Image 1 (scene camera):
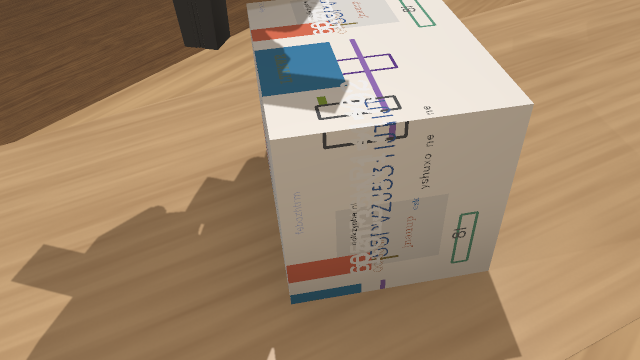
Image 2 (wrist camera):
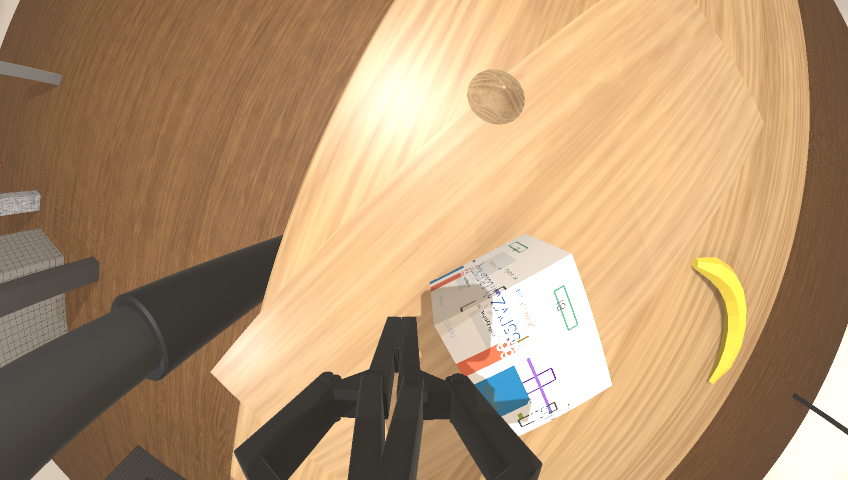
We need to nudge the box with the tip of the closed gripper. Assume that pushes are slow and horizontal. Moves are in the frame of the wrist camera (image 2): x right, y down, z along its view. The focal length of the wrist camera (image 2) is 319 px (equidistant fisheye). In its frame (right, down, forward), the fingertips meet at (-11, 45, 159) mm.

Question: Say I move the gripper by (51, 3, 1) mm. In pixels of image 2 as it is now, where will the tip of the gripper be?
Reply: (499, 331)

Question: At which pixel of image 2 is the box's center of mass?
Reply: (517, 333)

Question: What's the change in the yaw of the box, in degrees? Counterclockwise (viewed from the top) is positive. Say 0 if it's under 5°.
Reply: -24

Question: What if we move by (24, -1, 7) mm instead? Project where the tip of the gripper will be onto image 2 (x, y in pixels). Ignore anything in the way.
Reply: (447, 322)
